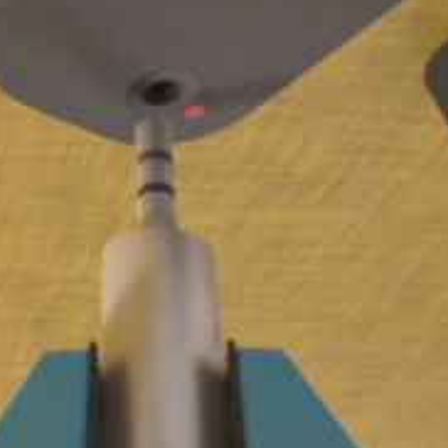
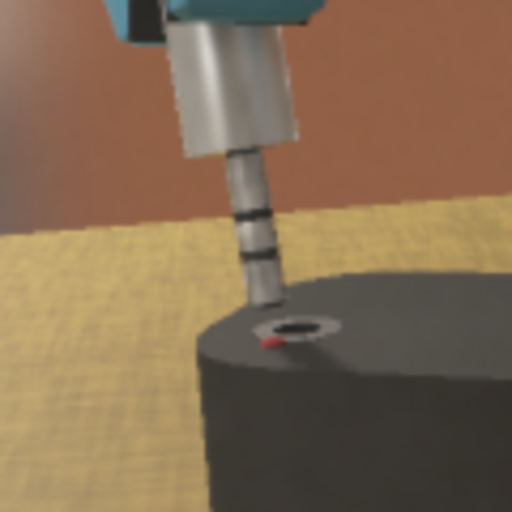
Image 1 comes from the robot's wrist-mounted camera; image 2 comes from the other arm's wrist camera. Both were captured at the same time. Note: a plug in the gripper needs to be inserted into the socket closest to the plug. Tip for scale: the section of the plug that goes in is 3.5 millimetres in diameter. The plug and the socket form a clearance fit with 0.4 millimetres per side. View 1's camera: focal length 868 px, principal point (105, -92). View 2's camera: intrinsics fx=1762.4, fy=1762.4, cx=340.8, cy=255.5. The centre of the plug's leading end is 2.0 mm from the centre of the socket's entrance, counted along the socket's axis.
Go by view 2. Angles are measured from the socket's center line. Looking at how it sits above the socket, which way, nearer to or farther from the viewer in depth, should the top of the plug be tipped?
Toward the viewer
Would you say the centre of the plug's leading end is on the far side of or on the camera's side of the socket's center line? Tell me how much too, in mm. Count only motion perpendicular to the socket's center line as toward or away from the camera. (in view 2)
0.5 mm to the far side
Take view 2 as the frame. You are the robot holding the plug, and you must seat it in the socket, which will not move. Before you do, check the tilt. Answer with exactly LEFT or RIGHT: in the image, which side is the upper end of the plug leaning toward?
LEFT
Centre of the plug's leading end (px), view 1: (153, 123)
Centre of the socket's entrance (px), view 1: (161, 92)
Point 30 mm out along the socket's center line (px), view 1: (256, 406)
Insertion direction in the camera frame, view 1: [-0.19, -0.64, 0.74]
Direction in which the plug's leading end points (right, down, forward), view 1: [0.01, -0.67, 0.75]
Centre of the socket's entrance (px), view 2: (297, 329)
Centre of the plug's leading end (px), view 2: (268, 307)
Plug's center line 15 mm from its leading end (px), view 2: (240, 138)
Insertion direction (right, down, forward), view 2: [0.07, 0.97, 0.22]
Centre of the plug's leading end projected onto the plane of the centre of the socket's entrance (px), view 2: (270, 330)
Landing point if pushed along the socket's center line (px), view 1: (149, 107)
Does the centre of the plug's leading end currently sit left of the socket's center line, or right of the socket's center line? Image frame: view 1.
Left
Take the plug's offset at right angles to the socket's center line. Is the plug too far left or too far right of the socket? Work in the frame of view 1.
left
